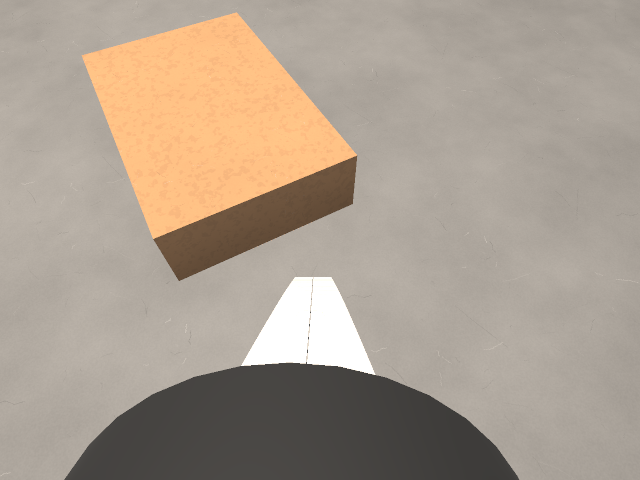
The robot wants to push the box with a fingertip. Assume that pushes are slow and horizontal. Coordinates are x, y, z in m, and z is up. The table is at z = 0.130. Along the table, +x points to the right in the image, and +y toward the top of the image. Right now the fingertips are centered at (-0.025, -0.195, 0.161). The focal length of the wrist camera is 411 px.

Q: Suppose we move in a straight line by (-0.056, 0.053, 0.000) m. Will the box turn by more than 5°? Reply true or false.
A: true

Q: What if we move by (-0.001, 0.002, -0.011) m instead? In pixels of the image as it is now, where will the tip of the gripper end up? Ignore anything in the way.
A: (312, 289)

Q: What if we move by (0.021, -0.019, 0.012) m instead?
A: (372, 313)

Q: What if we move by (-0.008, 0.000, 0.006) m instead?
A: (291, 275)

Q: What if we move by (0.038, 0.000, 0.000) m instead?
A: (406, 282)

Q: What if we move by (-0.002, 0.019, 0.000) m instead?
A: (308, 243)

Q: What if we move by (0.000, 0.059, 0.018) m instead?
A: (313, 147)
